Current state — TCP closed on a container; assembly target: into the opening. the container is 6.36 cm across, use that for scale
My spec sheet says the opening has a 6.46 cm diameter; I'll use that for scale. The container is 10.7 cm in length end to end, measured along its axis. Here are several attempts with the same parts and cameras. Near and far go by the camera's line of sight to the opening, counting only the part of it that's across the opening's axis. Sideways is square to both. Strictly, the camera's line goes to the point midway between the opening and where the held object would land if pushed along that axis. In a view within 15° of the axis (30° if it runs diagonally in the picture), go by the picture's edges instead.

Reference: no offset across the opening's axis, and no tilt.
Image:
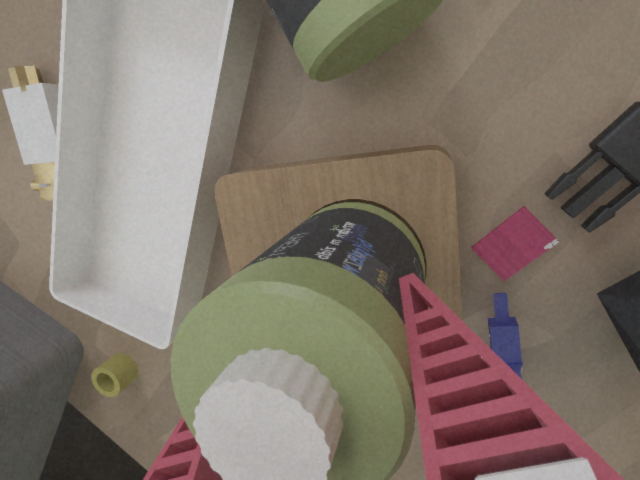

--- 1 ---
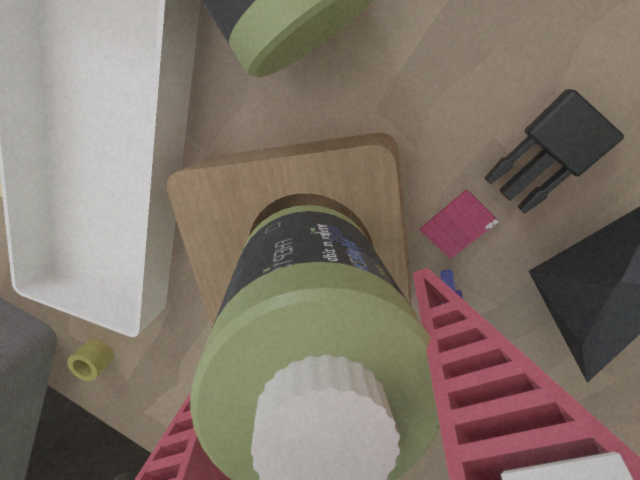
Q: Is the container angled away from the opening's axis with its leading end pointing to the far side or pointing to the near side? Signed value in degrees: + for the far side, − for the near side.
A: 14
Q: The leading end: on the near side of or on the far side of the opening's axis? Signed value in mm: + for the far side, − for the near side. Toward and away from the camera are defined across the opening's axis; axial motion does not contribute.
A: 1.6
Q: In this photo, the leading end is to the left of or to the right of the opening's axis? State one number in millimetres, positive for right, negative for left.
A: 2.2
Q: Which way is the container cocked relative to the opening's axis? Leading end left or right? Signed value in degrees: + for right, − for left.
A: -11
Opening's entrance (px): [309, 255]
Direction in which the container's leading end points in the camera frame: [-0.07, -0.29, 0.96]

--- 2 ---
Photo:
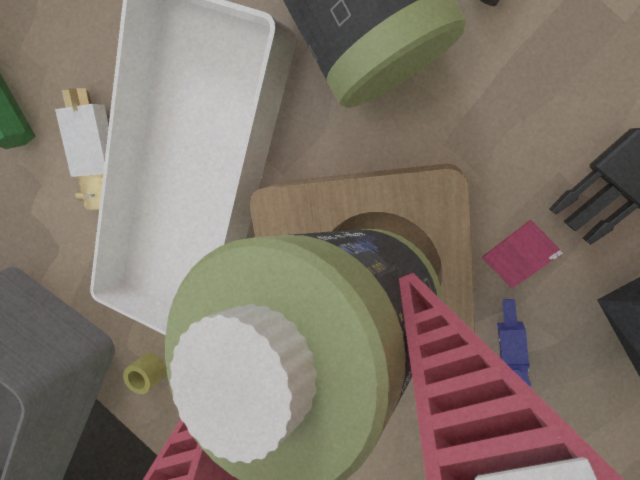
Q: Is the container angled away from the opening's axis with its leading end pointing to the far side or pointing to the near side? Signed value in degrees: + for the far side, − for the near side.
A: 8
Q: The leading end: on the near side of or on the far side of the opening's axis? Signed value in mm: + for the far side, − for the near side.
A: 2.5
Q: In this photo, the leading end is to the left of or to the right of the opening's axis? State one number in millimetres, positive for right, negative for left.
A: 2.2
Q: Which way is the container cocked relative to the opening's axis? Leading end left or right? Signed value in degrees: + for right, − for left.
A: 11
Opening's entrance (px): [377, 272]
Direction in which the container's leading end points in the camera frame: [0.41, -0.05, 0.91]

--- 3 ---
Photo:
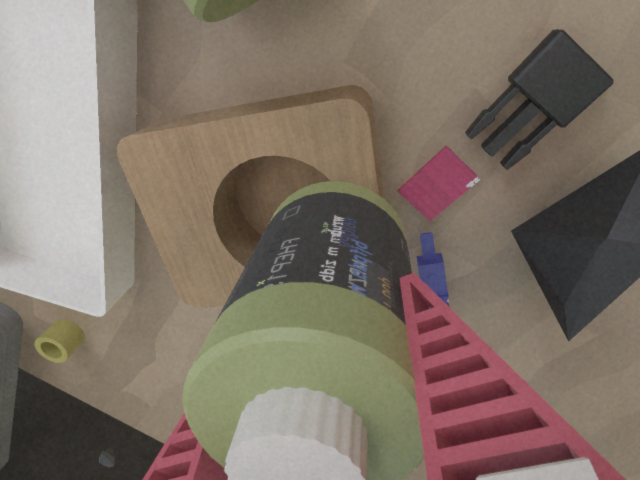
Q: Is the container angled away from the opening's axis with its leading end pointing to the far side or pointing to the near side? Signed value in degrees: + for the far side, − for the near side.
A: 1
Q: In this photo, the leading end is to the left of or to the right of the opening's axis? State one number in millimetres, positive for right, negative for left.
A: 27.5
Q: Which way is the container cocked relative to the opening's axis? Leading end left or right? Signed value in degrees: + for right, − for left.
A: -1
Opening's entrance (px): [280, 224]
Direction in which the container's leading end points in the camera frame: [0.12, -0.47, 0.87]

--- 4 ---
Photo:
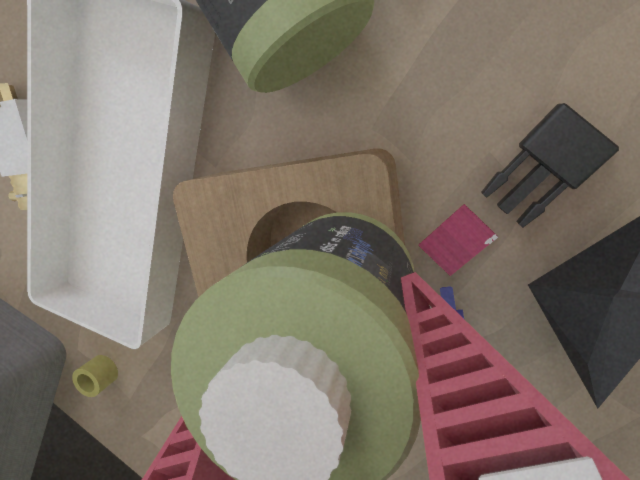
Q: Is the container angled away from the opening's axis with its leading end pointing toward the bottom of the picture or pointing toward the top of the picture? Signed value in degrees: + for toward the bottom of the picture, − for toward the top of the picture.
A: 5
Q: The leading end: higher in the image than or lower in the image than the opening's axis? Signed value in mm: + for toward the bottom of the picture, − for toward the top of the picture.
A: 2.0
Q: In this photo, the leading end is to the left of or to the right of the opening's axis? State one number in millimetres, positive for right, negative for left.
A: 22.4
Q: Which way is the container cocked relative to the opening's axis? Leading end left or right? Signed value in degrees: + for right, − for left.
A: -3
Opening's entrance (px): [305, 264]
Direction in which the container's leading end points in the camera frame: [0.22, -0.20, 0.96]
